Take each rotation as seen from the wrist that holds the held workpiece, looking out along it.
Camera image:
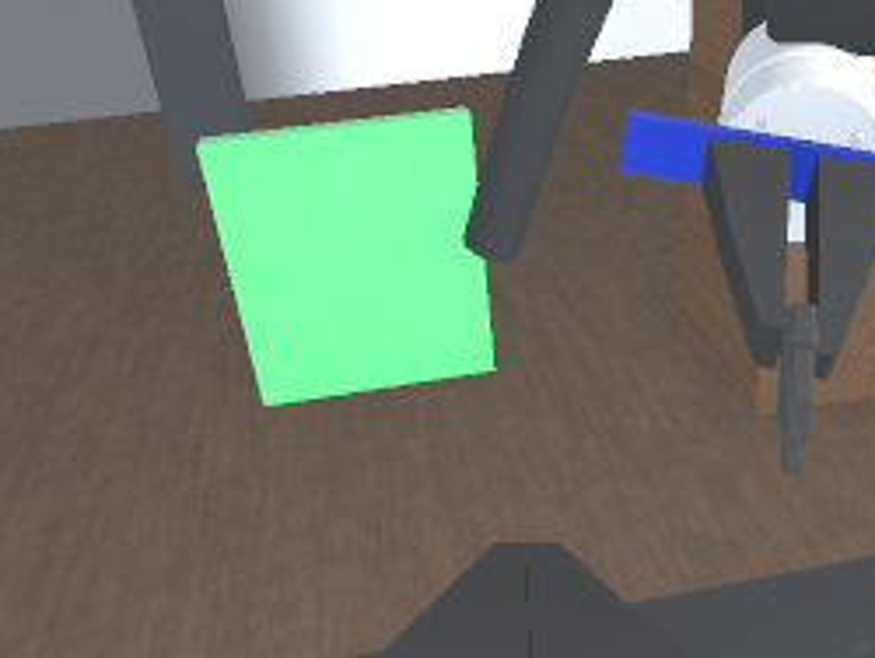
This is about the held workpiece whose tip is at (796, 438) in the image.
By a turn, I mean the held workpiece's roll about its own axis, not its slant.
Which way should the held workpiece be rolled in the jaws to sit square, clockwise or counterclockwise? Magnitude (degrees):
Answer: 9 degrees counterclockwise
